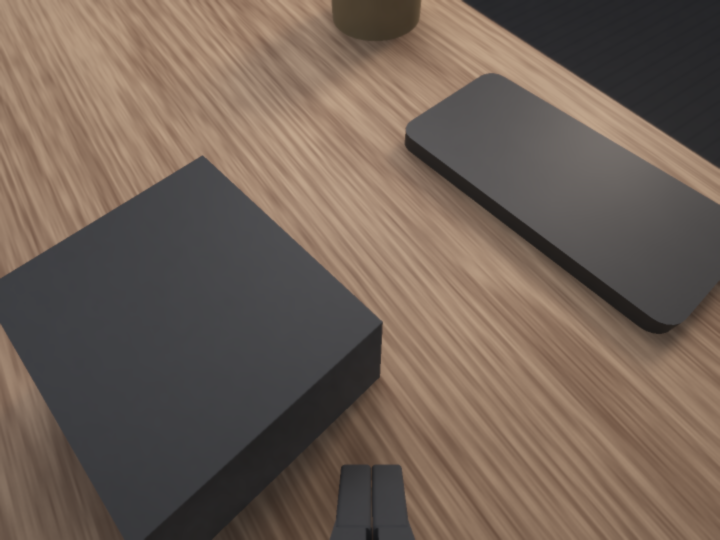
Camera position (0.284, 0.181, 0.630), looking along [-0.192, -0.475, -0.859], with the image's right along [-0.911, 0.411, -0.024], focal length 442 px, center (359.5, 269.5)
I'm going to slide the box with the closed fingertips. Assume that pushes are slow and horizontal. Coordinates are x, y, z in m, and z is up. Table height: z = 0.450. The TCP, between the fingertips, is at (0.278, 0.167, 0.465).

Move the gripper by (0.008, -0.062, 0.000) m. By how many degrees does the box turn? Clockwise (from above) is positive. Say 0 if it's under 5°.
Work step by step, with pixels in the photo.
The push goes from (371, 482) to (289, 335).
In the photo, it goes mostly up.
The center of mass is at (204, 338). Projected to the push's height, it's at (214, 351).
The push's line passes right of the center of mass.
Pushing up, right of the center of mass, turns it counterclockwise.
Answer: -21
